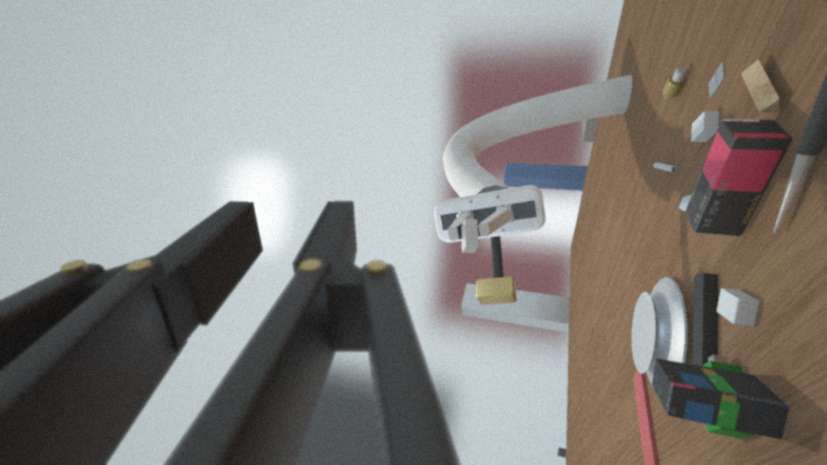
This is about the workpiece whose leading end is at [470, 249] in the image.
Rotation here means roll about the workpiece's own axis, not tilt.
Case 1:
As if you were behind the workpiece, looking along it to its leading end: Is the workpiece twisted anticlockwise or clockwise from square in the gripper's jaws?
Anticlockwise
